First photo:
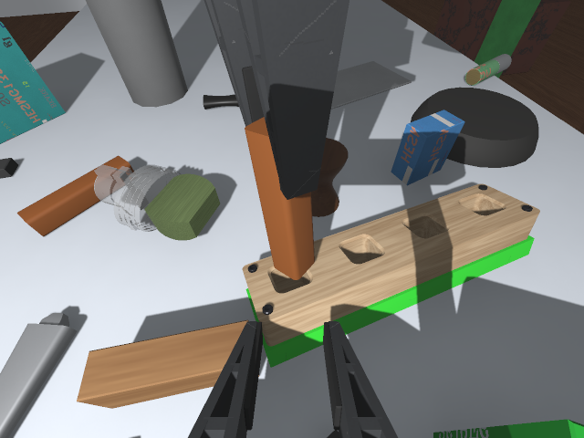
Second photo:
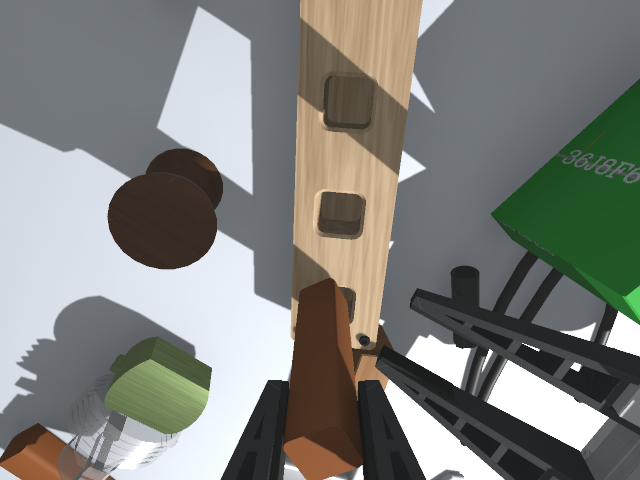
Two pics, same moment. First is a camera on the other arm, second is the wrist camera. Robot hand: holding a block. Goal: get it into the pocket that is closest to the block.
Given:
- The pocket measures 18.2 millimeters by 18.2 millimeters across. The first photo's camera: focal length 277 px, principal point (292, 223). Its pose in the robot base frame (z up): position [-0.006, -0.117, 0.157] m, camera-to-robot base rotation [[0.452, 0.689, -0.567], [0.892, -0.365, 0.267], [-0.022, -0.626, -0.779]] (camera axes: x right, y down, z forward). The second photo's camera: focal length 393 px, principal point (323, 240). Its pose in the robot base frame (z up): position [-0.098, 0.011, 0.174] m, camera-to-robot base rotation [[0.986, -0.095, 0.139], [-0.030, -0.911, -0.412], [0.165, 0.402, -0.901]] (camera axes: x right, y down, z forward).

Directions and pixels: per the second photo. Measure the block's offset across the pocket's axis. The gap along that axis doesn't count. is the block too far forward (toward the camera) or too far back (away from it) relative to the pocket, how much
too far forward, 4.1 mm
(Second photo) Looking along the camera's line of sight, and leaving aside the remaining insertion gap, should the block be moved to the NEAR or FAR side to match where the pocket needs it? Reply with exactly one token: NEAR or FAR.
FAR
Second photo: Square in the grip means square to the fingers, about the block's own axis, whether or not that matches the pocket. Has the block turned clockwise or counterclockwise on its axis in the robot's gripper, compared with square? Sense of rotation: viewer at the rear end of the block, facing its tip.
Counterclockwise
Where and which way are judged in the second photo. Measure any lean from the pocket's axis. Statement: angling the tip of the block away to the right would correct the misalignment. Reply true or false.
true
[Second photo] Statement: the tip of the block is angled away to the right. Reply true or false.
false
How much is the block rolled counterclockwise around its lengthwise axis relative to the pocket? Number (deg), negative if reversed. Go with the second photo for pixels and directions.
30
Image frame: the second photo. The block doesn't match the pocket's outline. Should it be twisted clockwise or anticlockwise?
clockwise
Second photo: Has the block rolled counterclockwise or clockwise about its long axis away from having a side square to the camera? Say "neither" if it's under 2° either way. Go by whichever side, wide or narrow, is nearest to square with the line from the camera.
Counterclockwise
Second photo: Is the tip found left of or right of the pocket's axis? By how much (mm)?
Left, 4.2 mm
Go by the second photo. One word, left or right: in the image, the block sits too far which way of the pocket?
left
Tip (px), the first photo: (294, 263)
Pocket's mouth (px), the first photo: (289, 274)
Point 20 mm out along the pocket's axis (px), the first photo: (284, 246)
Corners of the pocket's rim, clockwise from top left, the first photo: (268, 269), (299, 258), (312, 280), (279, 292)
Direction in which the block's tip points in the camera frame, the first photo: [0.09, 0.73, 0.67]
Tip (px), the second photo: (323, 298)
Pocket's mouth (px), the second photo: (331, 304)
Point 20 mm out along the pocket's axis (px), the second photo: (327, 331)
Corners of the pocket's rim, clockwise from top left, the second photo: (313, 285), (353, 289), (350, 323), (311, 319)
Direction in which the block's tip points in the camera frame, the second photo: [0.00, -0.40, 0.91]
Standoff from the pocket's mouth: 2.9 mm
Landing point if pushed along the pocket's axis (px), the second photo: (324, 295)
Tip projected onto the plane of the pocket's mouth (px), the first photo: (295, 267)
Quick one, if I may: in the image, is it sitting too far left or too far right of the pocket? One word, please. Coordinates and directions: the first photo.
right
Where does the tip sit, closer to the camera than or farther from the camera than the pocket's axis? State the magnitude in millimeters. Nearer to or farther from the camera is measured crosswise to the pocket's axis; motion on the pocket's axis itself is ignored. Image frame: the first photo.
Farther, 4.7 mm
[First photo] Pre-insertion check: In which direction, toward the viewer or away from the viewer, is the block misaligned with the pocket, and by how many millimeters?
Away from the viewer, 4.7 mm
